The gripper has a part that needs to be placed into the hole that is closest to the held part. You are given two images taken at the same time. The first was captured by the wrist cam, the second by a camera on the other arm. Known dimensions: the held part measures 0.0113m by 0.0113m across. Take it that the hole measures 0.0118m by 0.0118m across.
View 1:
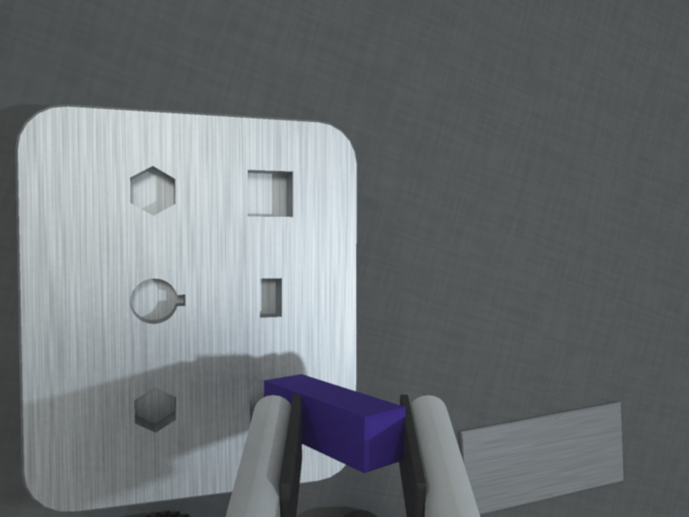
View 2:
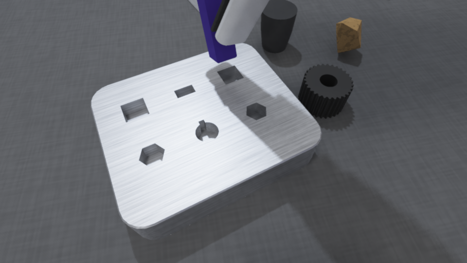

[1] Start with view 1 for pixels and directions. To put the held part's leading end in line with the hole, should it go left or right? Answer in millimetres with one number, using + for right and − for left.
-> 0.3
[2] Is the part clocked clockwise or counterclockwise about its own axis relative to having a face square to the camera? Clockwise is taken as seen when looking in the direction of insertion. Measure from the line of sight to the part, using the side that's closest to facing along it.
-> Counterclockwise
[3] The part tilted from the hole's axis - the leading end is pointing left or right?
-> Left
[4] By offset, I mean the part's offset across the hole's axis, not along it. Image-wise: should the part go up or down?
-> Down
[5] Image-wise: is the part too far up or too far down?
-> Too far up
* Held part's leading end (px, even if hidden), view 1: (281, 398)
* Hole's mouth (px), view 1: (271, 400)
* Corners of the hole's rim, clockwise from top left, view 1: (249, 380), (292, 377), (292, 419), (249, 423)
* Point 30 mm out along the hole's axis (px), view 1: (297, 433)
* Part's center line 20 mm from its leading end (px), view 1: (330, 417)
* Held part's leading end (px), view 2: (223, 57)
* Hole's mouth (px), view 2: (230, 74)
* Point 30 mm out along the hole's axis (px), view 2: (229, 29)
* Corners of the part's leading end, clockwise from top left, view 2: (211, 58), (227, 52), (235, 57), (218, 63)
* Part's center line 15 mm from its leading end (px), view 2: (217, 29)
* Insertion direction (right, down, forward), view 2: [0.01, 0.56, 0.83]
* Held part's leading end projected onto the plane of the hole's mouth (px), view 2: (224, 77)
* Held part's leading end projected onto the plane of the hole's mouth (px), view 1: (270, 385)
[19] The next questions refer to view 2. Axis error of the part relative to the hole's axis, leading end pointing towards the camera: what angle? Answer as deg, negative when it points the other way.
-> 20
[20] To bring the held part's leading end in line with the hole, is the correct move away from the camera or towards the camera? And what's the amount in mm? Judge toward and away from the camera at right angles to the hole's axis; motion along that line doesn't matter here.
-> Away, 2.0 mm
